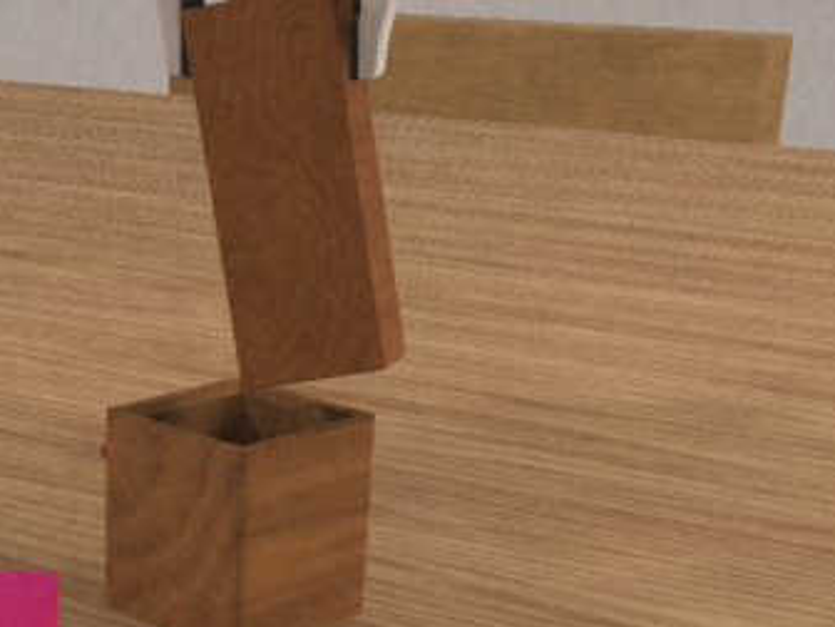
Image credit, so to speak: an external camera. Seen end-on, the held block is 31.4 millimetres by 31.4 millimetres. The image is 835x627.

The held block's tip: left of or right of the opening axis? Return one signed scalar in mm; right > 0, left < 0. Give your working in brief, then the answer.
Bottom at [326, 373], opening at [240, 412]
Gap along the axis ≈ 11.7 mm
Pushed straight in, it lands at [323, 423]
Its miss has a component of 84.0 px right
Scale that way ≈ 4.42 px/mm
Offset = 84.0 / 4.42 = 19.0 mm
Answer: 19.0
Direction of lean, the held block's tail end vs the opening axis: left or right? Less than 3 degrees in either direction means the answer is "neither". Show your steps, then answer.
Bottom at [326, 373]
50 mm back along its center line: [291, 145]
If it were straight, that would be at [338, 143]
The difference has a component of 46.5 px left
At about 4.68 px/mm, that's 46.5 / 4.68 = 9.9 mm
Its tail end leans asin(9.9 / 50) = 11° that way, so its bottom points right
Answer: left
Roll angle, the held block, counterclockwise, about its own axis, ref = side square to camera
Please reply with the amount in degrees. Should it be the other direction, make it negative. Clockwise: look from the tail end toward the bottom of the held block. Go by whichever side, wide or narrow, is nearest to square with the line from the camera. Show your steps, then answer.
Across its bottom, its midline runs from [261, 383] to [393, 362]
Square to the camera, that would run from [259, 384] to [394, 361]
So it's rolled about 11° clockwise
Answer: -11
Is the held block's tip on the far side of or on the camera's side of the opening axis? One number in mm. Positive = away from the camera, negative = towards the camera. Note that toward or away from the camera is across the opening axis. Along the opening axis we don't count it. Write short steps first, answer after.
Bottom at [326, 373], opening at [240, 412]
Gap along the axis ≈ 11.7 mm
Pushed straight in, it lands at [323, 423]
Its miss has a component of 8.2 px towards the camera
Scale that way ≈ 1.21 px/mm
Offset = 8.2 / 1.21 = 6.8 mm
Answer: -6.8
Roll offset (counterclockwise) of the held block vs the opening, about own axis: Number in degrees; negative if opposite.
32
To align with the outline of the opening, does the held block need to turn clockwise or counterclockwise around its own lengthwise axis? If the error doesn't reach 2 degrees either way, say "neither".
clockwise
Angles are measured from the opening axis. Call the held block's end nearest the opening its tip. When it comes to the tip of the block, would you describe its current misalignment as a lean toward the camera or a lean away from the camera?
Toward
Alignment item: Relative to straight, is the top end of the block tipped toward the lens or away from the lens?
The top end is tipped 10° away from the lens.
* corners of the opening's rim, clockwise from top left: [134, 410], [239, 385], [346, 414], [241, 443]
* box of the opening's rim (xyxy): [134, 385, 346, 443]
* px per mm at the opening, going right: 4.4
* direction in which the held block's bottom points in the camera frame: [0.17, 0.97, 0.18]
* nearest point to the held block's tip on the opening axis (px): [241, 362]
